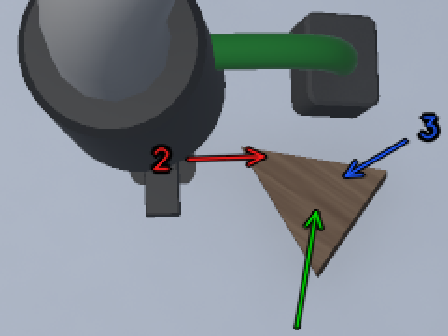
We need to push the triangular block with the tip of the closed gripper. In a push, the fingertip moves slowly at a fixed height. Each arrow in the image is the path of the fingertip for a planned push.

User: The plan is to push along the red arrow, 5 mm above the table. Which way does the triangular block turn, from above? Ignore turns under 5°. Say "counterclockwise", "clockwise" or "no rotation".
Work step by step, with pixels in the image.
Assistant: The push goes from (187, 159) to (263, 156).
In the image, it goes mostly right.
The center of mass is at (315, 200).
The push's line passes above the center of mass.
Pushing right, above the center of mass, turns it clockwise.
Answer: clockwise
